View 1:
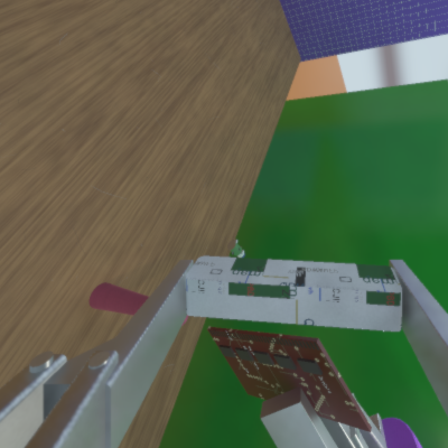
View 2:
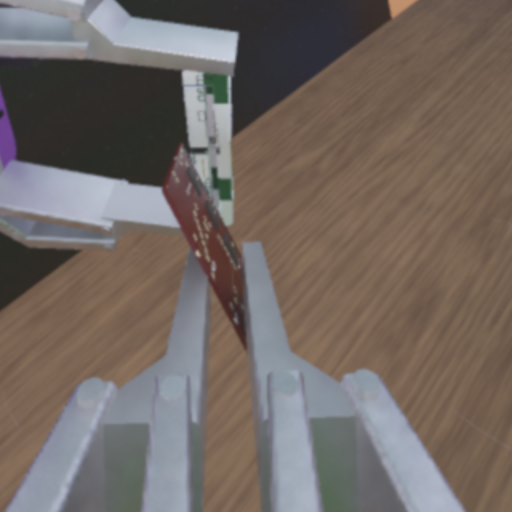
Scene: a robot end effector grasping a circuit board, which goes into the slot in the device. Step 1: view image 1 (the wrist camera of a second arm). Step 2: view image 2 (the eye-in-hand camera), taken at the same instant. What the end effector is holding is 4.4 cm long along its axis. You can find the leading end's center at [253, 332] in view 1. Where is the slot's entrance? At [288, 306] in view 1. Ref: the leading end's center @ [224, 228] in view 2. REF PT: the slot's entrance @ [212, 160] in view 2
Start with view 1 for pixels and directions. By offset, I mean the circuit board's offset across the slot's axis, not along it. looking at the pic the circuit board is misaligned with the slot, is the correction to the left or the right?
to the right

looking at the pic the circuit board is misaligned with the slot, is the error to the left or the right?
to the left

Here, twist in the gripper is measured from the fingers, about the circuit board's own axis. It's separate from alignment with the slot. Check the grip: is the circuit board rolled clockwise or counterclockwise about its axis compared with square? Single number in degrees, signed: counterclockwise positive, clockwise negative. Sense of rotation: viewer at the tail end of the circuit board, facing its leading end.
26

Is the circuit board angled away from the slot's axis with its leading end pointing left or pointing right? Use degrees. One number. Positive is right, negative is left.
-29

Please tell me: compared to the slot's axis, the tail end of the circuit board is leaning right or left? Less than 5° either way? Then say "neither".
Right

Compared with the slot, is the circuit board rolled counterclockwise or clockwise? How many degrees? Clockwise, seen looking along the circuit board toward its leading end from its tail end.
Counterclockwise, 26°

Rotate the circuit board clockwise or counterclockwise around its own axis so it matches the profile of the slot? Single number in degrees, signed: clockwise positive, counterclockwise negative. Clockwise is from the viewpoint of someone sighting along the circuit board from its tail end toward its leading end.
26

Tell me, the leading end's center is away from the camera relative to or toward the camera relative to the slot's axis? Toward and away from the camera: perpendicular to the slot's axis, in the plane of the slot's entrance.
Away

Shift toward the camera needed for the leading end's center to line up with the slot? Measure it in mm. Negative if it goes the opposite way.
8.2
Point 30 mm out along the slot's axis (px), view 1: [289, 370]
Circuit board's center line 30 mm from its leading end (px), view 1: [285, 384]
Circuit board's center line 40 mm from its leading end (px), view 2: [226, 298]
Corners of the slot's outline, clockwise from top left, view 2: [203, 86], [212, 86], [220, 219], [213, 219]
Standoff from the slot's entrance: 18.5 mm
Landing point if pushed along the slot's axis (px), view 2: [226, 188]
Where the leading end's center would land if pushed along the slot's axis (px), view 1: [253, 294]
